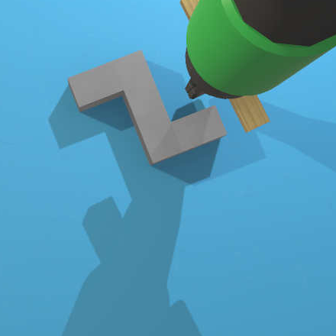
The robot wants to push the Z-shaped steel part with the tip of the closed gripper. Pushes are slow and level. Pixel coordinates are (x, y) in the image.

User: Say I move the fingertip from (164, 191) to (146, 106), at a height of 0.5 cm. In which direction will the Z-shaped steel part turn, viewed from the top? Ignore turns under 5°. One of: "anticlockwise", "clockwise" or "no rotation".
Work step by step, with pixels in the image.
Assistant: In the image, it goes mostly up.
The center of mass is at (145, 108).
The push's line passes through the center of mass.
Pushing up, through the center of mass, slides it with almost no turn.
Answer: no rotation
